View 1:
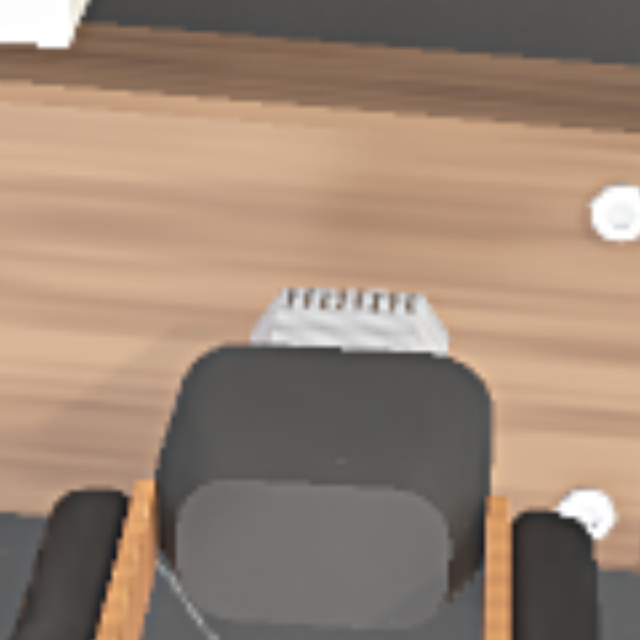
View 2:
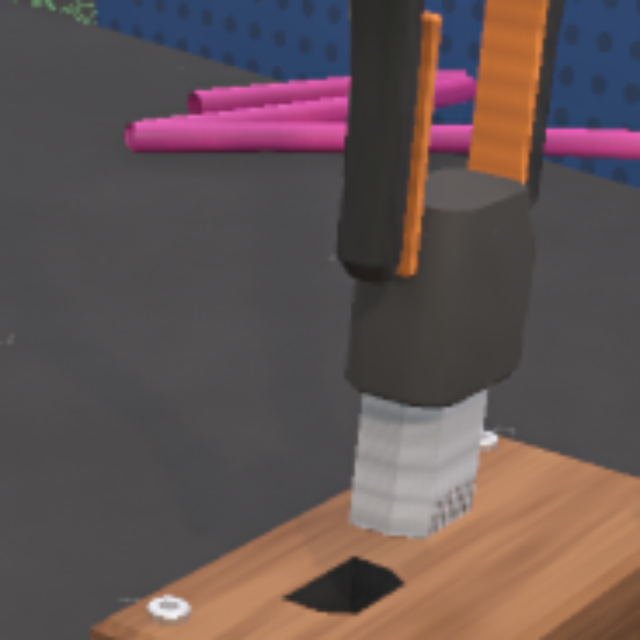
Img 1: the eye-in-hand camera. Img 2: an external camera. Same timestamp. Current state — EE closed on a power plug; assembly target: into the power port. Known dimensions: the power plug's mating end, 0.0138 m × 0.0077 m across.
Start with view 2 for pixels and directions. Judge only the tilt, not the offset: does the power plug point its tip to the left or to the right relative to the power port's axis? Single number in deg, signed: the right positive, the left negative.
-1
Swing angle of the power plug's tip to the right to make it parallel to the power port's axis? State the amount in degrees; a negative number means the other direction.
1
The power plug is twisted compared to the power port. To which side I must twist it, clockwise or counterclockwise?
Clockwise
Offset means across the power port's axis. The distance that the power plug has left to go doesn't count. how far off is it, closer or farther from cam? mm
closer, 3 mm
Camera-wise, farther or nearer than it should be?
Nearer
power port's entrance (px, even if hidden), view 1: (355, 367)
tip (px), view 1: (351, 339)
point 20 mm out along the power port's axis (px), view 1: (341, 486)
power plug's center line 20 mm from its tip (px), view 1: (329, 461)
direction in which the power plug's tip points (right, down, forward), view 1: [0.15, -0.35, 0.92]
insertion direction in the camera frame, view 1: [0.12, -0.36, 0.92]
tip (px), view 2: (415, 515)
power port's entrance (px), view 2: (349, 587)
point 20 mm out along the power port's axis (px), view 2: (366, 408)
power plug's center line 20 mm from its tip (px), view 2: (439, 324)
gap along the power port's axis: 0.010 m
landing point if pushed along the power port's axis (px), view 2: (405, 606)
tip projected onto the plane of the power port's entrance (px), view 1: (357, 283)
